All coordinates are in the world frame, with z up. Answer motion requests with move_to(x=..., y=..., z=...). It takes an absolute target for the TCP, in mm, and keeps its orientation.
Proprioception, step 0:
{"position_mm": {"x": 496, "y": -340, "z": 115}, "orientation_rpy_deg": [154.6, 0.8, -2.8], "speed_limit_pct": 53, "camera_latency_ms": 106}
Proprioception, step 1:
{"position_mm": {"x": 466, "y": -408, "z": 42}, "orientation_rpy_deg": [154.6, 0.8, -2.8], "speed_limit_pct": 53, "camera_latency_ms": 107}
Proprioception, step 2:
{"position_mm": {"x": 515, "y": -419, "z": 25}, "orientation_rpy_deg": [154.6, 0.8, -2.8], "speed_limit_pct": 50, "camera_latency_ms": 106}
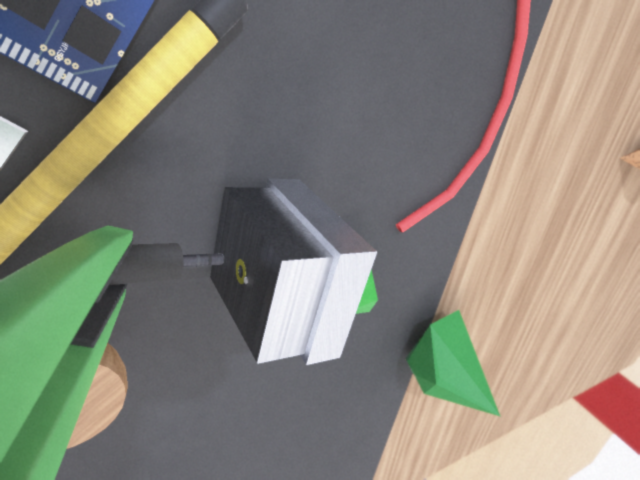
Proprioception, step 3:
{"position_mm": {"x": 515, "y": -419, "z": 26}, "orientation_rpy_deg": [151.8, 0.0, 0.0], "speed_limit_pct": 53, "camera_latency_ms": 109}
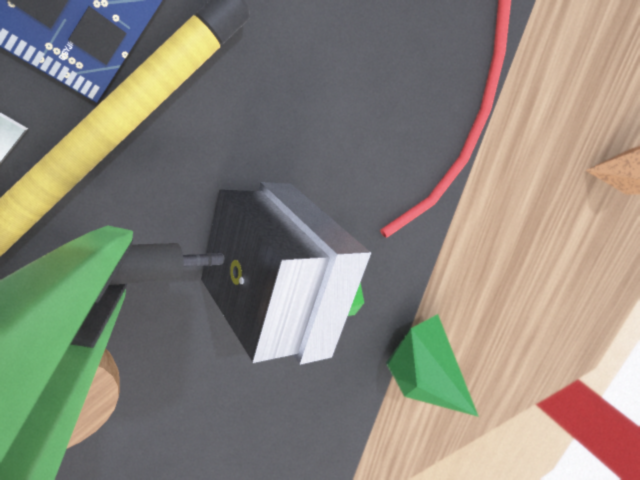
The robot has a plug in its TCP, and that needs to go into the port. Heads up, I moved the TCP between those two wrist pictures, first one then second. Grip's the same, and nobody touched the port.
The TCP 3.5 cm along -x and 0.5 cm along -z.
move_to(x=480, y=-419, z=21)
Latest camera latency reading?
109 ms
